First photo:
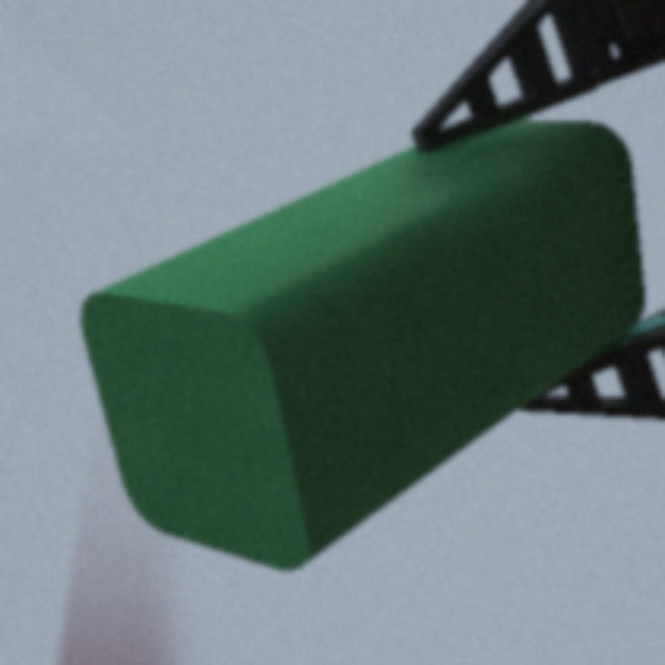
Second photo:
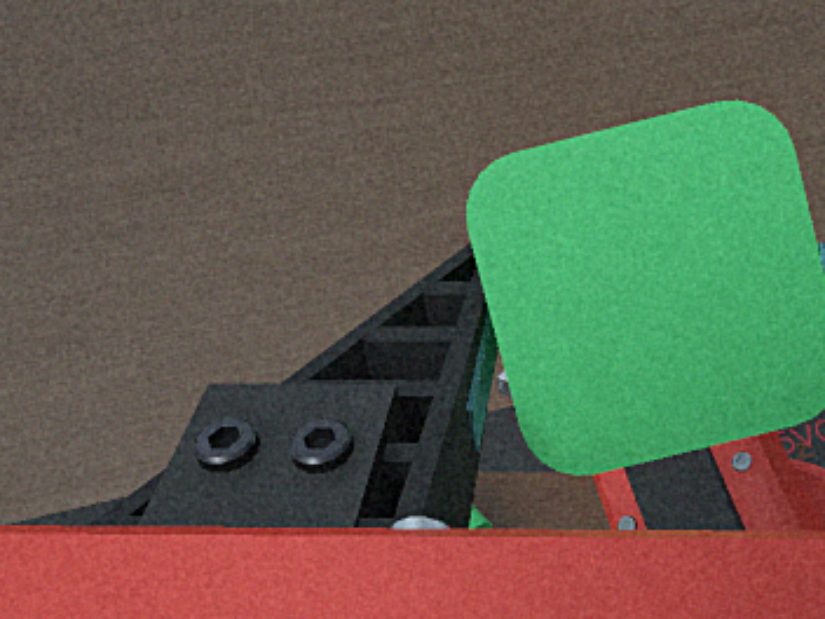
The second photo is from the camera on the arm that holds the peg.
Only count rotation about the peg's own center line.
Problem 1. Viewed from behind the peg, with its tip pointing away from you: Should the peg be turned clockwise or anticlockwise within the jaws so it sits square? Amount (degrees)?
clockwise, 14 degrees
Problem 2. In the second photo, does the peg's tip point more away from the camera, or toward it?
away
